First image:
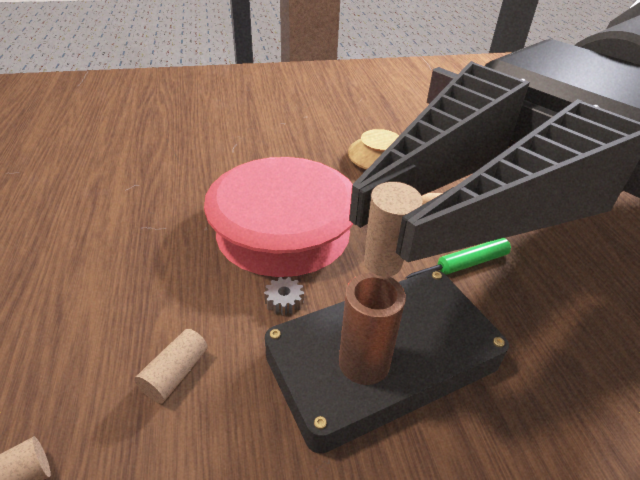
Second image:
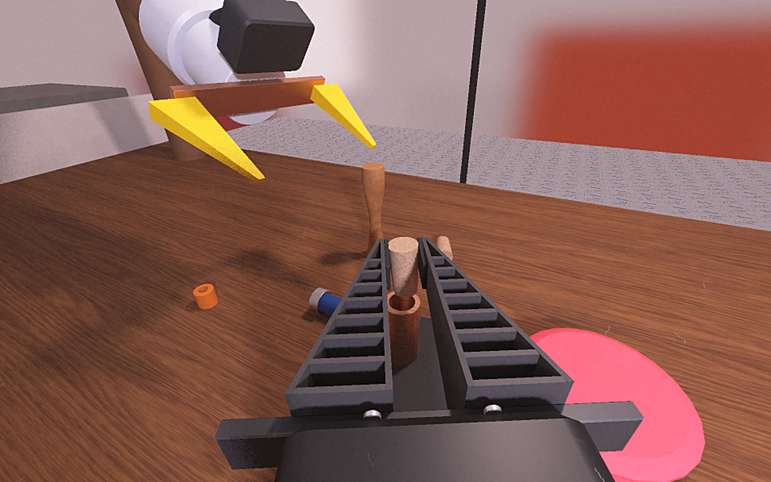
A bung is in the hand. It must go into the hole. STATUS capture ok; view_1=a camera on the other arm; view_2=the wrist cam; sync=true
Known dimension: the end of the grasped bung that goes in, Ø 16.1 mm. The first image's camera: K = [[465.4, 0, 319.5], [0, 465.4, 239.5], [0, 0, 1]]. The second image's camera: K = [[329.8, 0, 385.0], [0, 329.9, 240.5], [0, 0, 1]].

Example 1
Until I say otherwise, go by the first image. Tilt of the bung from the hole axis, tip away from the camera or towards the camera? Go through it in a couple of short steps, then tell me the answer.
If it were straight, the bung would be seen about 47° from end-on
It's seen about 44° from end-on
Its rear end leans 47 - 44 = 3° towards the camera, so its tip points away from the camera
So: Away
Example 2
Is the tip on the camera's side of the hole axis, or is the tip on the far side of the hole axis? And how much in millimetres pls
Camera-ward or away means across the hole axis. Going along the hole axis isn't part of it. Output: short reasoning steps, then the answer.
The first image: tip at (383, 262), hole at (375, 293)
The second image: tip at (405, 289), hole at (401, 301)
Let g be the gap along the axis, d the offset away from the first image's camera, and s the offset to the right in the first image
s ≈ 0.8 mm
In the first image it looks 12.1 mm out along the axis: 0.68 g + 0.73 d = 12.1
In the second image it looks 7.1 mm out along the axis: 0.74 g - 0.5 d - 0.44 s = 7.1
Solving: g = 13.1 mm, d = 4.4 mm
So: Far side, 4.4 mm
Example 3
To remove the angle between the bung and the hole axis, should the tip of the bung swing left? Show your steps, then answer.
Tip at (383, 262)
30 mm back along its center line: (396, 202)
If it were straight, that would be at (393, 198)
The difference has a component of 2.5 px right
At about 2.98 px/mm, that's 2.5 / 2.98 = 0.8 mm
Its rear end leans asin(0.8 / 30) = 2° that way, so its tip points left
So: No
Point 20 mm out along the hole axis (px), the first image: (381, 256)
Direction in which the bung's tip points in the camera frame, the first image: [-0.05, 0.71, 0.70]
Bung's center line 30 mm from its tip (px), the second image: (403, 247)
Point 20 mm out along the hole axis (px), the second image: (402, 276)
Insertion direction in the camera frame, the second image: [0.02, 0.85, 0.52]
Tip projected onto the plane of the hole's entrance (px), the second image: (405, 305)
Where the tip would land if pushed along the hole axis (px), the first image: (379, 285)
